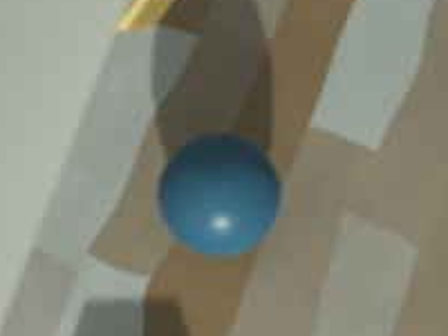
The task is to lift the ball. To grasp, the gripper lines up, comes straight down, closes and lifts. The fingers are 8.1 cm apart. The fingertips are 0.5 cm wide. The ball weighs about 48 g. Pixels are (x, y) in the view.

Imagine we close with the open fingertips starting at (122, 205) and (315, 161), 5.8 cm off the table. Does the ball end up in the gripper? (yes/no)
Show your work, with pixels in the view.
Way in: clear.
Between the pads: nothing. They close 0.5 cm short of it.
Answer: no
